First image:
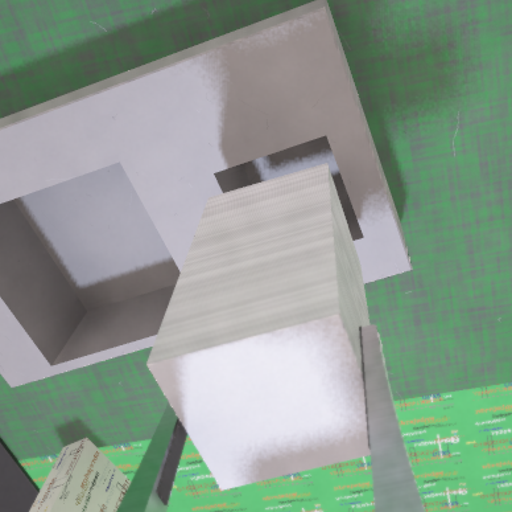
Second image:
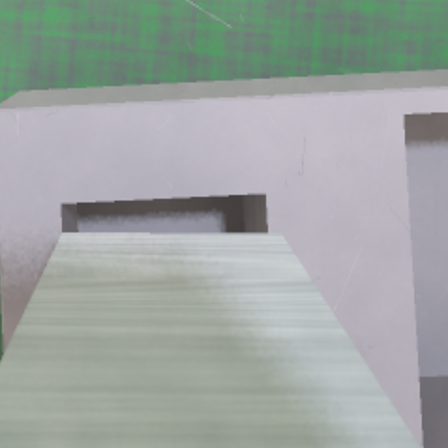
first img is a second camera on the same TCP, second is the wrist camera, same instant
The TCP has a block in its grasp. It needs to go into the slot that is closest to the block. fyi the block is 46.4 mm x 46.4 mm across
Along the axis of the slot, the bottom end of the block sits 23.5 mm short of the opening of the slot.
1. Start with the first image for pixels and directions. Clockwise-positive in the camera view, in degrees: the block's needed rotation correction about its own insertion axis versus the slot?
-3°
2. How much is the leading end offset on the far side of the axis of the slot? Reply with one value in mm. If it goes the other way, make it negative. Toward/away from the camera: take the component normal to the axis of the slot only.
-0.2
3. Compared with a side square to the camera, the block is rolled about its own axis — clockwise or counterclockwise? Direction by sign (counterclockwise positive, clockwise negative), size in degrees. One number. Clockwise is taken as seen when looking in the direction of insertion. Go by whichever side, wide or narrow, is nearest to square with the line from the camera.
22
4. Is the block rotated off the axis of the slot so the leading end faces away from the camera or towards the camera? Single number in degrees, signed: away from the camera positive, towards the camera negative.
-1
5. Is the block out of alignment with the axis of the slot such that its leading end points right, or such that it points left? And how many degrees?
left, 2°
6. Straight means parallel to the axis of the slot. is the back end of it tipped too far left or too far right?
right
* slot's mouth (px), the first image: (290, 206)
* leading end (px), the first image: (287, 232)
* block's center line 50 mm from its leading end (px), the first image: (281, 313)
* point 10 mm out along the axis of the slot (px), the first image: (289, 217)
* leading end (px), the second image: (172, 344)
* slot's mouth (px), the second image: (168, 302)
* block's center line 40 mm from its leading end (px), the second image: (177, 443)
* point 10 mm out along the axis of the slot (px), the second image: (170, 318)
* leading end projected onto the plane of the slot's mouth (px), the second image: (167, 302)
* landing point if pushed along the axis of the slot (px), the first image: (291, 206)
